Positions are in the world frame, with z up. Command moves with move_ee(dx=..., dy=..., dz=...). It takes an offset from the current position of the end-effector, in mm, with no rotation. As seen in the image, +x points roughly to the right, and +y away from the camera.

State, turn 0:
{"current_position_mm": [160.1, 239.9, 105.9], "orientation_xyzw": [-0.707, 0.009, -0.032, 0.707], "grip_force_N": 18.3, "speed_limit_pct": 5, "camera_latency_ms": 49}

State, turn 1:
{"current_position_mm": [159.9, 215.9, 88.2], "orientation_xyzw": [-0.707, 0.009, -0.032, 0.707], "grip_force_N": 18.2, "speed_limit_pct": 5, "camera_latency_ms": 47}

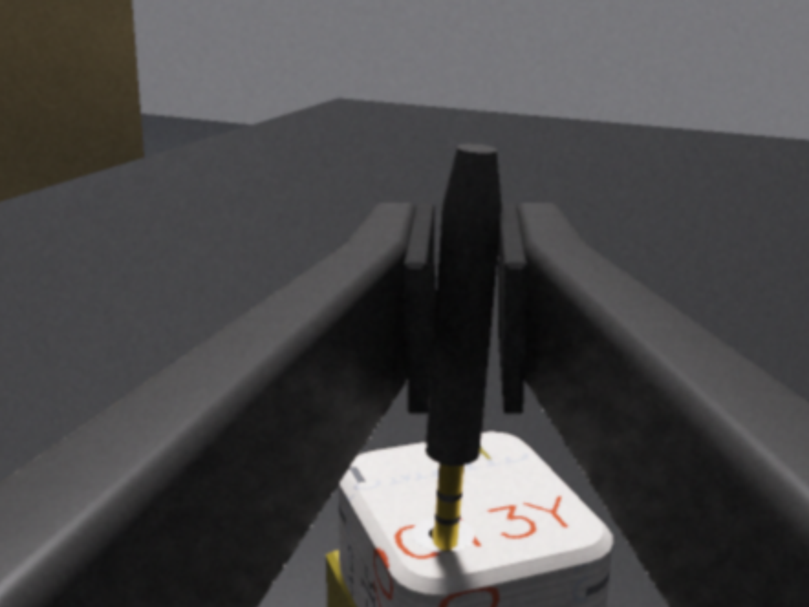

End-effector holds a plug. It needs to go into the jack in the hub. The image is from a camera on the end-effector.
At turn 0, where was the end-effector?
[160.1, 239.9, 105.9]

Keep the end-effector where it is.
move_ee(dx=0.0, dy=0.0, dz=0.0)
